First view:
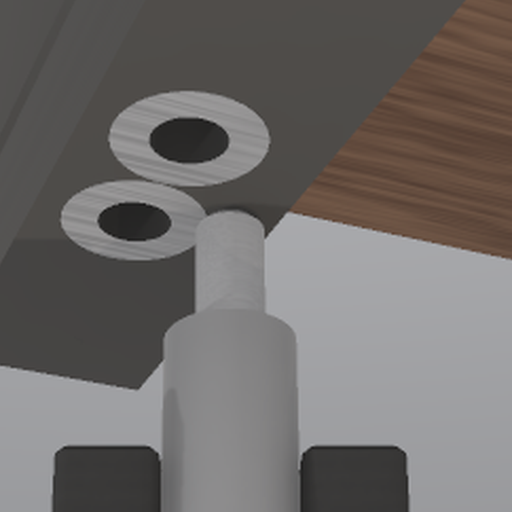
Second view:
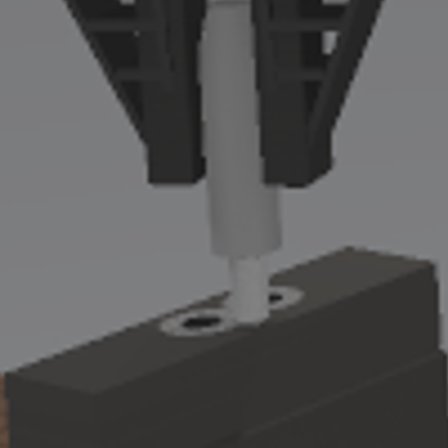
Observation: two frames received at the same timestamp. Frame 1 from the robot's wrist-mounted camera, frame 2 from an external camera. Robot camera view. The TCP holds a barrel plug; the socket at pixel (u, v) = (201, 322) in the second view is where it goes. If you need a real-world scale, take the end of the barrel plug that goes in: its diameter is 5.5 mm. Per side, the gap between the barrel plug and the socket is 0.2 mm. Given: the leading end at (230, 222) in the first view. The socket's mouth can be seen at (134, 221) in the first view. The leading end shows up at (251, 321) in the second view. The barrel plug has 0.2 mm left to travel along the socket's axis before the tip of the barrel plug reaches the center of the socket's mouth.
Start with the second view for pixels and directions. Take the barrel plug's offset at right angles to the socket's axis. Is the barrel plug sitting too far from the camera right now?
No
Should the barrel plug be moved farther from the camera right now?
Yes
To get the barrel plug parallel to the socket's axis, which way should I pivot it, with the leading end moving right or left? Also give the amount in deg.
0°
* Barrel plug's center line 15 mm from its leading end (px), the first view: (230, 387)
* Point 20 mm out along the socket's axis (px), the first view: (127, 448)
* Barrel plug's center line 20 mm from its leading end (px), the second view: (243, 187)
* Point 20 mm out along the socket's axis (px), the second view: (192, 189)
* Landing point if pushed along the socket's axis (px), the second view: (251, 323)
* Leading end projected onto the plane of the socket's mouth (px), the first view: (230, 220)
